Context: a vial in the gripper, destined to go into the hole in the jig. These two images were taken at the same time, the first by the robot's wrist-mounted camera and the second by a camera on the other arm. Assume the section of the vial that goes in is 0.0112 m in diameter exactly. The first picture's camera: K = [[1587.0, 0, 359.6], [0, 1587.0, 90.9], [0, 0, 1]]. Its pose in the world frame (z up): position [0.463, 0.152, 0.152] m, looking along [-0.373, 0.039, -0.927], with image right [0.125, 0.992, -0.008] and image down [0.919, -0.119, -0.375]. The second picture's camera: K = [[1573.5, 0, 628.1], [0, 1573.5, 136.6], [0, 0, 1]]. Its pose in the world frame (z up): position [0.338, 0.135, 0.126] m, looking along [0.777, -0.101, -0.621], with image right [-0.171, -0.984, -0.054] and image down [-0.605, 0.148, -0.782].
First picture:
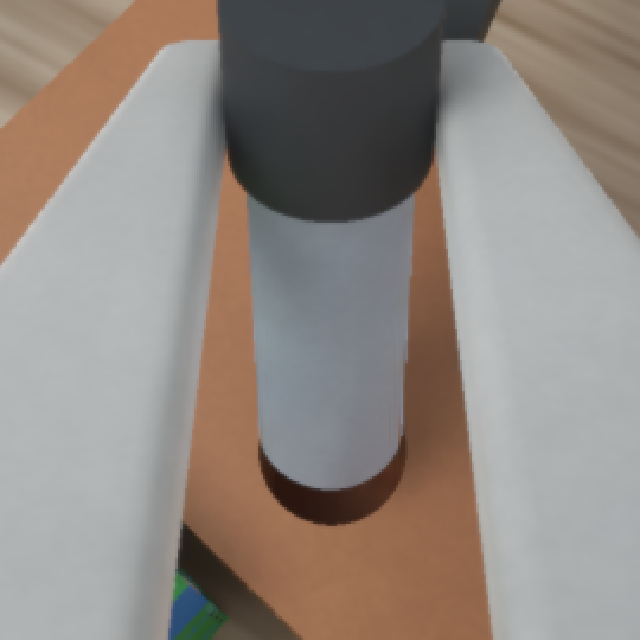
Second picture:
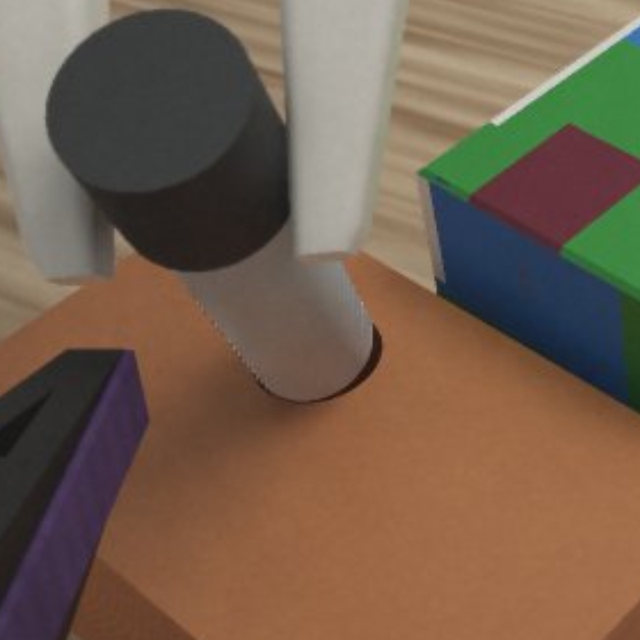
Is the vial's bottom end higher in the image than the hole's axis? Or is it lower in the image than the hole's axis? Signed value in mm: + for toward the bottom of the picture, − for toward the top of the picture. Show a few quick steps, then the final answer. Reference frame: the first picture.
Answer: Tip at (330, 433), hole at (332, 449)
Gap along the axis ≈ 2.2 mm
Pushed straight in, it lands at (331, 438)
Its miss has a component of 11.2 px toward the top of the picture
Scale that way ≈ 12.65 px/mm
Offset = 11.2 / 12.65 = 0.9 mm
So: -0.9
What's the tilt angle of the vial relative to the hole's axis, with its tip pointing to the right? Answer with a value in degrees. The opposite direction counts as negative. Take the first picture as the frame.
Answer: -1
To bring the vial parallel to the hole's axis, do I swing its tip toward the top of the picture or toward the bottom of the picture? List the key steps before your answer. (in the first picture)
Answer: Tip at (330, 433)
30 mm back along its center line: (330, 173)
If it were straight, that would be at (318, 347)
The difference has a component of 185.2 px toward the top of the picture
At about 15.24 px/mm, that's 185.2 / 15.24 = 12.2 mm
Its top leans asin(12.2 / 30) = 24° that way, so its tip points toward the bottom of the picture
So: Up
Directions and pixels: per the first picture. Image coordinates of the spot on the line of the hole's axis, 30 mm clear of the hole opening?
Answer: (320, 369)
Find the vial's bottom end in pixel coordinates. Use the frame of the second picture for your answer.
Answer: (313, 344)
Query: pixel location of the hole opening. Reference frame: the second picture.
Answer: (317, 354)
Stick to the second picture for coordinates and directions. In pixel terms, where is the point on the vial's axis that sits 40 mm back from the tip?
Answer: (176, 137)
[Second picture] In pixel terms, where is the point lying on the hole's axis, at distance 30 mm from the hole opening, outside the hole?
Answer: (250, 89)
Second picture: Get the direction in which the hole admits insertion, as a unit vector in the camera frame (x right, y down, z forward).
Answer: [0.05, 0.78, 0.62]
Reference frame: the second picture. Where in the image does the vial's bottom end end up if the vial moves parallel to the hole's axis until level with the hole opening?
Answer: (317, 361)
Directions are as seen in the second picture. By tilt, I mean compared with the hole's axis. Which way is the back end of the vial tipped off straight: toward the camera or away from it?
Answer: The back end is tipped toward the camera.
